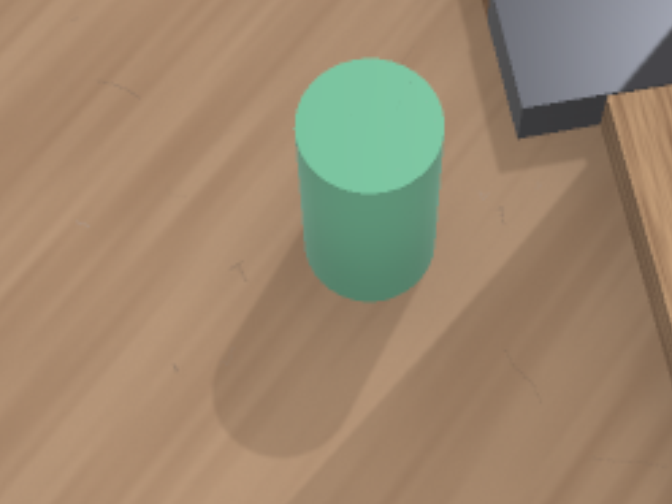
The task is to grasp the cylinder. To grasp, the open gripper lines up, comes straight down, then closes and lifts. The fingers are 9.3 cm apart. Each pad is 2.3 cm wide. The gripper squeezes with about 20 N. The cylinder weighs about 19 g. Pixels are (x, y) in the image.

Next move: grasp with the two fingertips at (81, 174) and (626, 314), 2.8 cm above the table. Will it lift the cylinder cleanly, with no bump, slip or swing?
Yes
